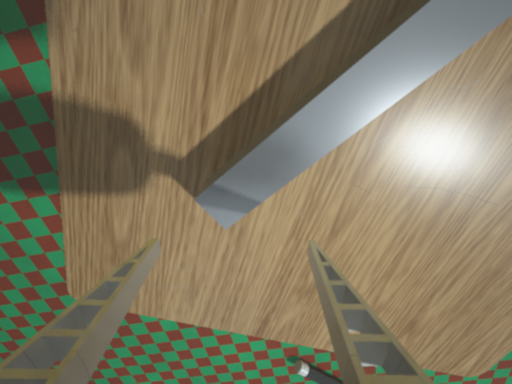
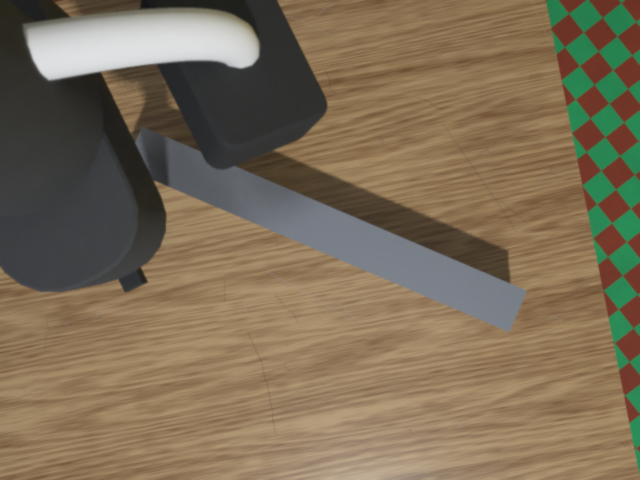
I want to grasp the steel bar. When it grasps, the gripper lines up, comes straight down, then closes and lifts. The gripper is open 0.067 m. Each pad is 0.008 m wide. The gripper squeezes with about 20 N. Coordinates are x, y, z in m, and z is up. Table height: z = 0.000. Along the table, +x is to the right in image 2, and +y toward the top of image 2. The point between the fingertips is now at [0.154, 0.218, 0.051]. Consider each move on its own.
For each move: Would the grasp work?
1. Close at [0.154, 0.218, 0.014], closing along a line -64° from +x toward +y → No.
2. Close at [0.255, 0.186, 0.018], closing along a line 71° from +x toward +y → Yes.
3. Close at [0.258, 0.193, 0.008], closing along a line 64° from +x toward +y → Yes.
